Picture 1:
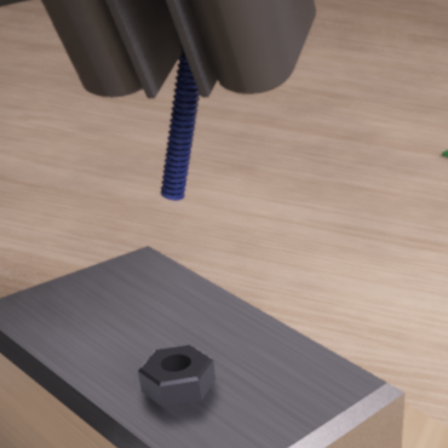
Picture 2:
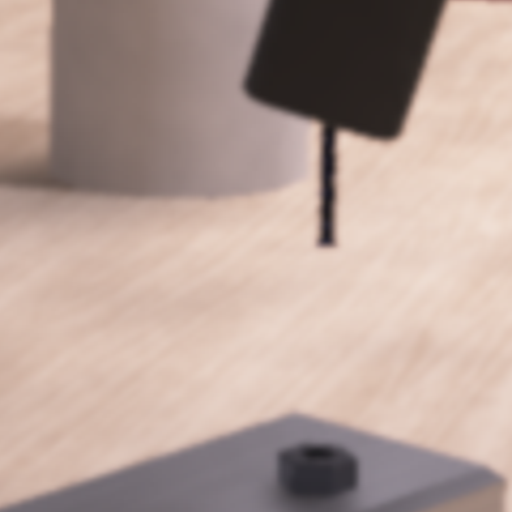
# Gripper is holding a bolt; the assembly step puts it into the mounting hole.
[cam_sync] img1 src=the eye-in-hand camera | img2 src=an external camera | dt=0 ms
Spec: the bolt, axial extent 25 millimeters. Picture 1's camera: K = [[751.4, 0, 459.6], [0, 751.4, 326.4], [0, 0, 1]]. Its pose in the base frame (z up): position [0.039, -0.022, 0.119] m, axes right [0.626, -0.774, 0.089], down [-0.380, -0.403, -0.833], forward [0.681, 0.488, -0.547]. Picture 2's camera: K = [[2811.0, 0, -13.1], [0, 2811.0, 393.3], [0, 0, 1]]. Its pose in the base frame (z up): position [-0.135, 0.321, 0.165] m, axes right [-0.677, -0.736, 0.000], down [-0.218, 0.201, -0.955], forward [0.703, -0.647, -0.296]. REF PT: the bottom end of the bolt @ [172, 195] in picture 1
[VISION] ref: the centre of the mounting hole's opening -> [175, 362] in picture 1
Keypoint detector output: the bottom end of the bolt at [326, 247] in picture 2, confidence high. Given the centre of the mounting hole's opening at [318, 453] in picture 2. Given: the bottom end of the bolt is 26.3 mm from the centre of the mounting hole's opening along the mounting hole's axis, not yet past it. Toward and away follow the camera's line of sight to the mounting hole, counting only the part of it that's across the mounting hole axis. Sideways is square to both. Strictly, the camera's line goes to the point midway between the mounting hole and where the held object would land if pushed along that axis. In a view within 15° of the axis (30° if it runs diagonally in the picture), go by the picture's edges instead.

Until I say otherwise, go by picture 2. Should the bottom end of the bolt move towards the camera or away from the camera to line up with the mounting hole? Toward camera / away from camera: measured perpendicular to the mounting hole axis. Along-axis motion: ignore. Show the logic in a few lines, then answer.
Picture 2: tip at [326, 247], mounting hole at [318, 453]
Picture 1: tip at [172, 195], mounting hole at [175, 362]
Let g be the gap along the axis, d the offset away from picture 2's camera, and s the offset to the right in picture 2
s ≈ 0.1 mm
In picture 2 it looks 25.8 mm out along the axis: 0.95 g + 0.31 d = 25.8
In picture 1 it looks 2.4 mm across the axis (right is positive): 0.94 d - 0.35 s = 2.4
Solving: g = 26.3 mm, d = 2.6 mm
So: towards
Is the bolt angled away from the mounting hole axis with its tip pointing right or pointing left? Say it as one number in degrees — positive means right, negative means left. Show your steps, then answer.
Tip at [326, 247]
10 mm back along its center line: [328, 166]
If it were straight, that would be at [329, 168]
The difference has a component of 1.2 px left
At about 8.11 px/mm, that's 1.2 / 8.11 = 0.1 mm
Its back end leans asin(0.1 / 10) = 1° that way, so its tip points right
So: 1
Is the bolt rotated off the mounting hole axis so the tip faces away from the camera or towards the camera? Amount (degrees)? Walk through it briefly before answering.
If it were straight, the bolt would be seen about 76° from end-on
It's seen about 89° from end-on
Its back end leans 89 - 76 = 13° away from the camera, so its tip points towards the camera
So: towards, 13 degrees
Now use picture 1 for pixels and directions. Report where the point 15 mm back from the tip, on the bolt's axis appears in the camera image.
[188, 80]
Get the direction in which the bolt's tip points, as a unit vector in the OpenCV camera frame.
[-0.32, 0.80, 0.50]
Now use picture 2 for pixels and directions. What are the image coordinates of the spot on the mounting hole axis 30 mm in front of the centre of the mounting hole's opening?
[326, 223]
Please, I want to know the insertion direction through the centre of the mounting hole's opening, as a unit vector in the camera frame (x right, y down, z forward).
[0.00, 0.96, 0.30]
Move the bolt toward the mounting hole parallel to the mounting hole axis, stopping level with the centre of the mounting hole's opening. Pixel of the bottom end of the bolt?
[319, 447]
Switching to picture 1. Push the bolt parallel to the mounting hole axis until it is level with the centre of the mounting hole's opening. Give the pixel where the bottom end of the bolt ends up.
[194, 364]
